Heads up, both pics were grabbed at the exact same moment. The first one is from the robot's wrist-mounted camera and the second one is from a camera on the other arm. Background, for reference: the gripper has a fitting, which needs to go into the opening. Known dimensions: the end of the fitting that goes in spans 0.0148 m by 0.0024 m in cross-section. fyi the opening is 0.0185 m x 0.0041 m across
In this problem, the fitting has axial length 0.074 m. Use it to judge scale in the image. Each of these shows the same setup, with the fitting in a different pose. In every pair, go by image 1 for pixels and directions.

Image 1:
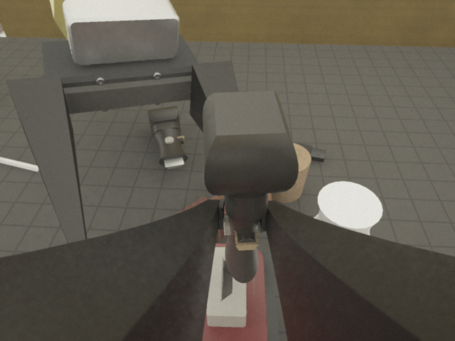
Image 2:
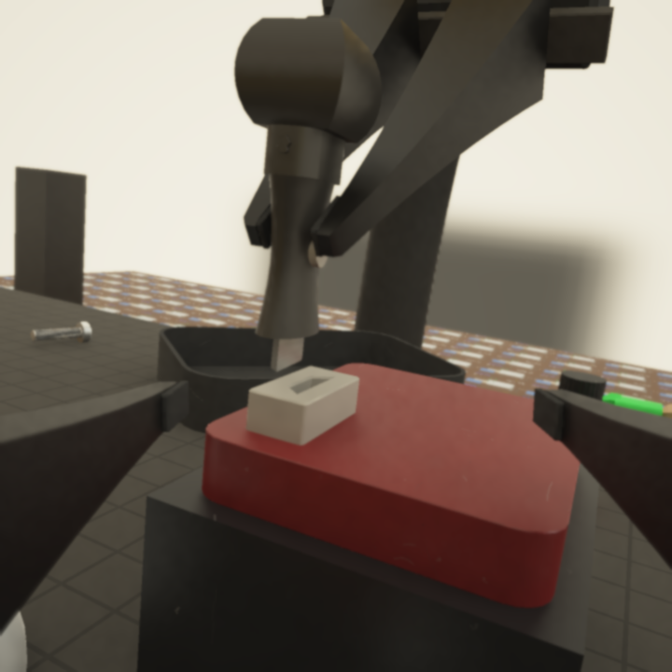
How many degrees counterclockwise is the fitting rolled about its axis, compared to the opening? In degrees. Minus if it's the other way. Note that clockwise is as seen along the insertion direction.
5.3

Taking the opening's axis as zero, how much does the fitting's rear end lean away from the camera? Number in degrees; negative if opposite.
0.0

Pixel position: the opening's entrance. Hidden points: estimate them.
(227, 278)

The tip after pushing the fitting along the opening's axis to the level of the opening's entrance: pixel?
(240, 272)

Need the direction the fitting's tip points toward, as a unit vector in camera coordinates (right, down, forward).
[0.00, 0.73, 0.68]

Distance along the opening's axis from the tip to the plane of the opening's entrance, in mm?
3.8 mm

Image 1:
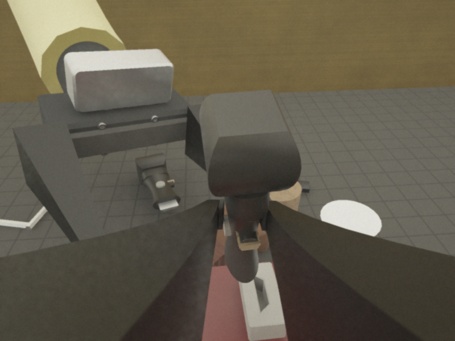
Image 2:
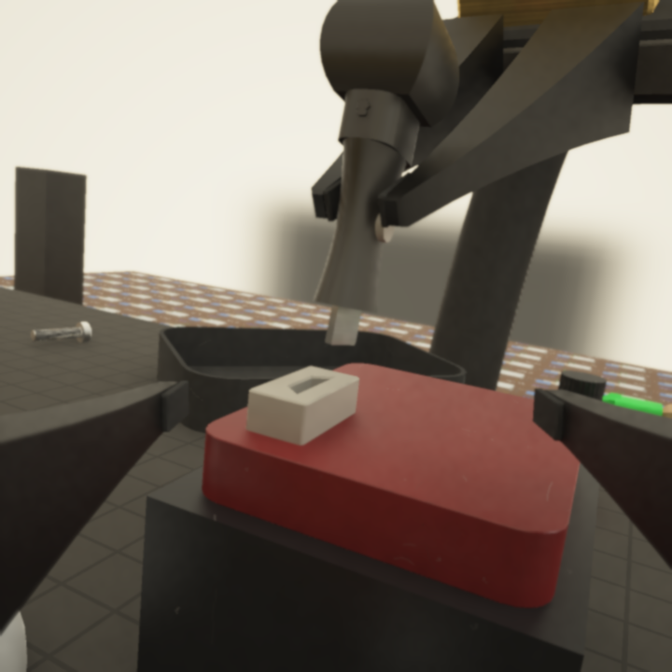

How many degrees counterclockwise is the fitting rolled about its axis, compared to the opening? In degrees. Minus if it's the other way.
1.3

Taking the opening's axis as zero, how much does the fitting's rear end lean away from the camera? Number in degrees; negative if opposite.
-9.1

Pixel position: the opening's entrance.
(261, 291)

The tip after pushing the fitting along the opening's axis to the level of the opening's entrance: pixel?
(240, 286)

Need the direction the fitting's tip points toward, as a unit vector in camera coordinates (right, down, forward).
[0.00, 0.73, 0.68]

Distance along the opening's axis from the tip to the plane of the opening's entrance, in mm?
11.6 mm
